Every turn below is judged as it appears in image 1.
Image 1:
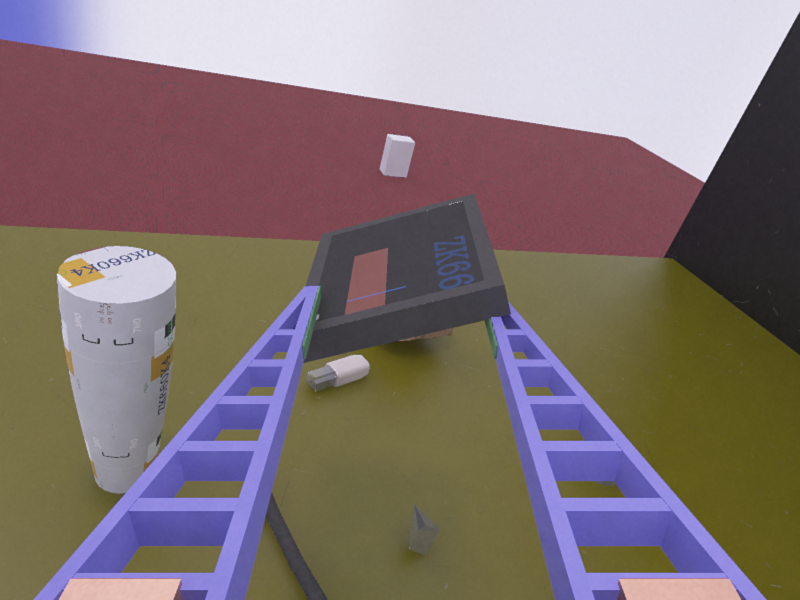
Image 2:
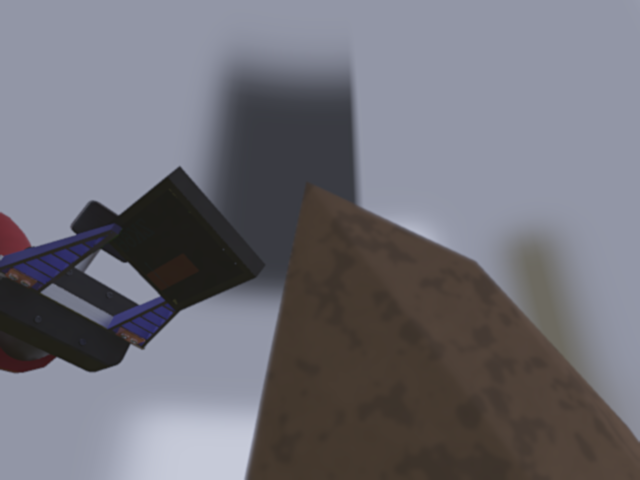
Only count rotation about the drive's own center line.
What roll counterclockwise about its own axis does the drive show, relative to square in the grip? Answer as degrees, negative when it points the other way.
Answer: 16
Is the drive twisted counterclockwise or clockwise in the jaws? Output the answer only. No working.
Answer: Counterclockwise
